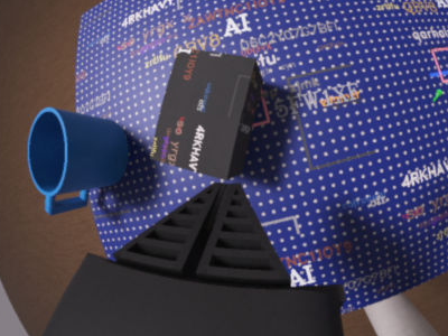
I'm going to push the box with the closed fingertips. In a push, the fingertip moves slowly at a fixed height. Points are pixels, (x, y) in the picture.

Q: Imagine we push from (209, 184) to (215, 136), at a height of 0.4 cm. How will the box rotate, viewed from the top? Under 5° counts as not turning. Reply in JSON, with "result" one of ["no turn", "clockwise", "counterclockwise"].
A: {"result": "no turn"}
